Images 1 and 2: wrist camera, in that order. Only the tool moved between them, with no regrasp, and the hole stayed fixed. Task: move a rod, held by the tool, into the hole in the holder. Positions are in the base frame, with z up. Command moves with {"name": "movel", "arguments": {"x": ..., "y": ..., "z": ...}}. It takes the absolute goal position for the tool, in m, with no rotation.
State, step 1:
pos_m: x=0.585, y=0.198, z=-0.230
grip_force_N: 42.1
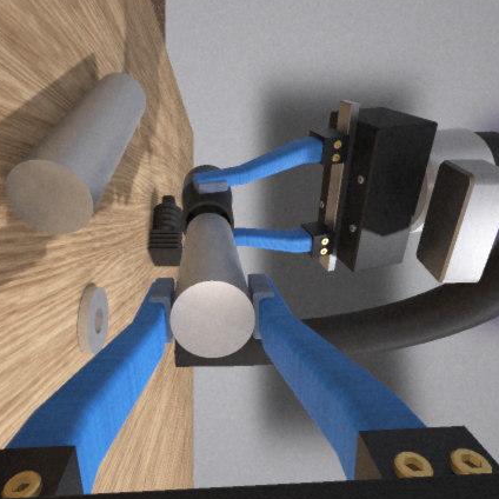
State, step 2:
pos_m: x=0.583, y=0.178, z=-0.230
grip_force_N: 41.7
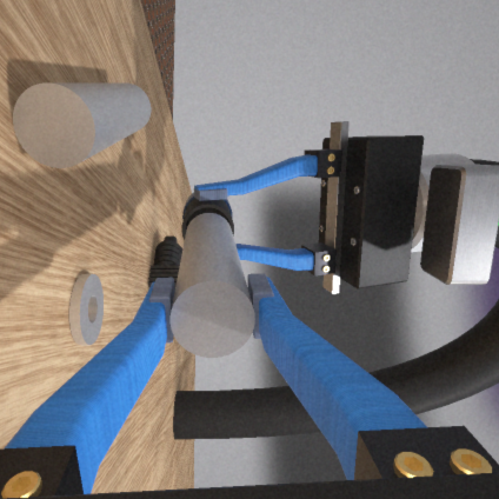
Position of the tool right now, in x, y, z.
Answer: x=0.583, y=0.178, z=-0.230
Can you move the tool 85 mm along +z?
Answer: {"name": "movel", "arguments": {"x": 0.583, "y": 0.178, "z": -0.145}}
